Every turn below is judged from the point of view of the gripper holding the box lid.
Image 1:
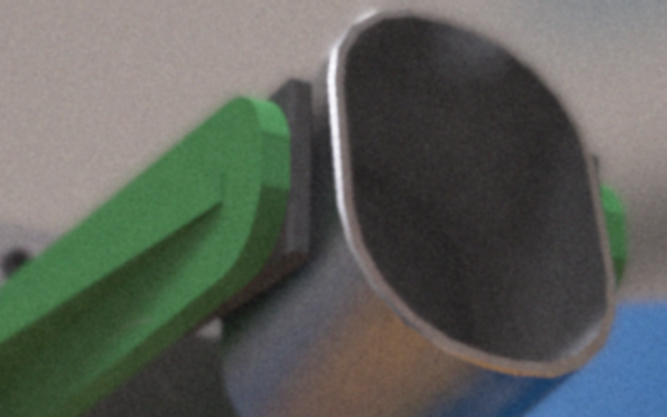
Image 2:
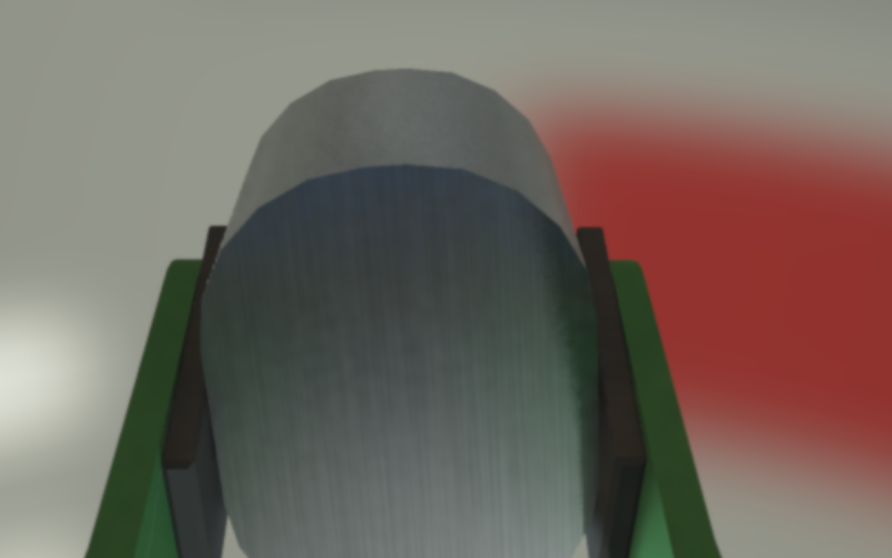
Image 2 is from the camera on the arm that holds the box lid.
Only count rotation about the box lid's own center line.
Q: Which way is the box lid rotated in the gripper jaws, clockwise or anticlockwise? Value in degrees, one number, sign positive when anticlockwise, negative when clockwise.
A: 4
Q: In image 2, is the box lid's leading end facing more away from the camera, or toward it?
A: Away
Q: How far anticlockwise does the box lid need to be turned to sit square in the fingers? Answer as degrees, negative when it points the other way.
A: -4
